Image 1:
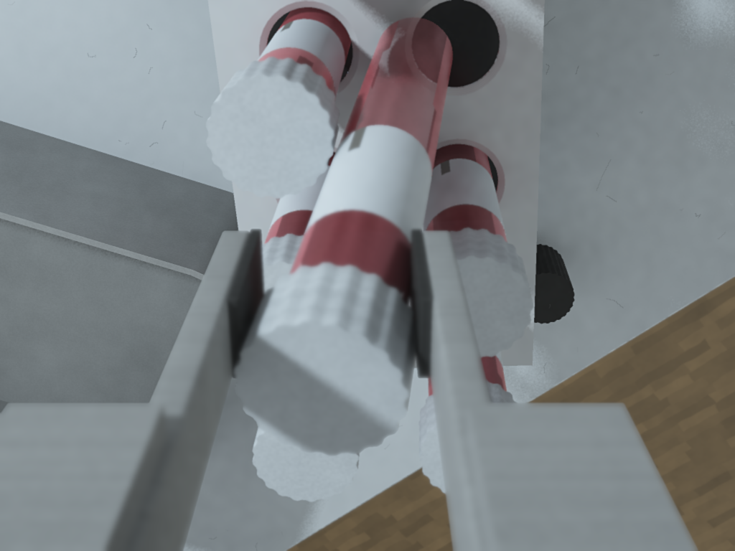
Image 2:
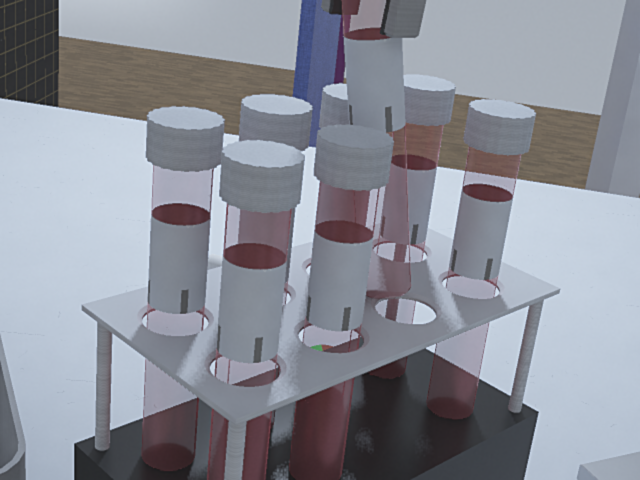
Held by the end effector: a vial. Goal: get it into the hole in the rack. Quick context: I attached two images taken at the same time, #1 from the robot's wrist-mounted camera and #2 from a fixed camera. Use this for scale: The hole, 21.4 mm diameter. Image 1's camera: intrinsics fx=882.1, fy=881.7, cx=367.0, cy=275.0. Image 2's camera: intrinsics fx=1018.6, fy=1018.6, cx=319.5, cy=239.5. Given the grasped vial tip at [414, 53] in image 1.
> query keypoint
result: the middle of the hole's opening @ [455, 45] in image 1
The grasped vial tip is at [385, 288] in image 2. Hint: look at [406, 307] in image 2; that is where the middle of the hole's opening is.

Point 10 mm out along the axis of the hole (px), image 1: [457, 55]
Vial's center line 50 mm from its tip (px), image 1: [388, 146]
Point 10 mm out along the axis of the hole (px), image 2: [410, 281]
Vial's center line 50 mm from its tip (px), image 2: [378, 154]
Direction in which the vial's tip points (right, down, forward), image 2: [0.07, 0.91, 0.40]
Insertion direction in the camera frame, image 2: [-0.10, 0.92, 0.39]
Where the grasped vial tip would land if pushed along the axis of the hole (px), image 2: [384, 296]
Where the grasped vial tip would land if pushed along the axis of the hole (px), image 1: [414, 50]

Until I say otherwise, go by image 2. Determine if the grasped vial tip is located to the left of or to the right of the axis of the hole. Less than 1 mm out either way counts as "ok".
Left

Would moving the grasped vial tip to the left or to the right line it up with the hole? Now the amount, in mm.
Right, 8.2 mm

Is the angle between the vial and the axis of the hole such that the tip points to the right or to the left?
Right

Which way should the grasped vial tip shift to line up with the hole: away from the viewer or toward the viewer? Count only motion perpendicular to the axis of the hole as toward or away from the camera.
Toward

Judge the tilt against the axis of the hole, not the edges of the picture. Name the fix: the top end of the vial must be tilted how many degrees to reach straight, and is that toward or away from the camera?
2 degrees away from the camera

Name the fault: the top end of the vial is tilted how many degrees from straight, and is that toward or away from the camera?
2 degrees toward the camera
